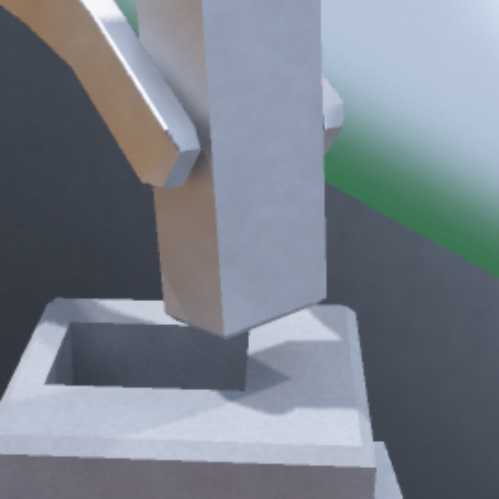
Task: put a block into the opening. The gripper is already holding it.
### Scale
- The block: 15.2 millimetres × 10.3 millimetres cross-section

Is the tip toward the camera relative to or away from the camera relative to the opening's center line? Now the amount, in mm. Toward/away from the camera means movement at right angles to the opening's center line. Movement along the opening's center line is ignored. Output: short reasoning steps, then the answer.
Tip at [246, 312], opening at [152, 354]
Gap along the axis ≈ 7.3 mm
Pushed straight in, it lands at [244, 371]
Its miss has a component of 16.7 px toward the camera
Scale that way ≈ 3.64 px/mm
Offset = 16.7 / 3.64 = 4.6 mm
So: Toward, 4.6 mm

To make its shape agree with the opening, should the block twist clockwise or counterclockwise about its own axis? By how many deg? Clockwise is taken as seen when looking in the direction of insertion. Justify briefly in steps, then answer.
Across its tip, its midline runs from [200, 329] to [289, 296]
Matched to the opening, that would run from [187, 315] to [306, 309]
So it's rolled about 43° counterclockwise
So: Clockwise, 43 degrees

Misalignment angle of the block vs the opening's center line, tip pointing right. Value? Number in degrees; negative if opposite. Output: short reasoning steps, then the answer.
Tip at [246, 312]
30 mm back along its center line: [230, 31]
If it were straight, that would be at [253, 32]
The difference has a component of 22.5 px left
At about 10.01 px/mm, that's 22.5 / 10.01 = 2.2 mm
Its tail end leans asin(2.2 / 30) = 4° that way, so its tip points right
So: 4

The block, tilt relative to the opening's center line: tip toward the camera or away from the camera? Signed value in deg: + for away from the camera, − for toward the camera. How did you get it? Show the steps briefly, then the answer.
If it were straight, the block would be seen about 67° from end-on
It's seen about 69° from end-on
Its tail end leans 69 - 67 = 2° away from the camera, so its tip points toward the camera
So: -2

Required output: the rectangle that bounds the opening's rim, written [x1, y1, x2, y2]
[43, 322, 249, 391]

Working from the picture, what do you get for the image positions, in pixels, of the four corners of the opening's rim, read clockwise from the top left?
[70, 322], [249, 327], [245, 391], [43, 384]

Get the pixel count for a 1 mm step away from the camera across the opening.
3.5

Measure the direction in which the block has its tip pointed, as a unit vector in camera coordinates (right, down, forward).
[0.08, 0.88, 0.46]
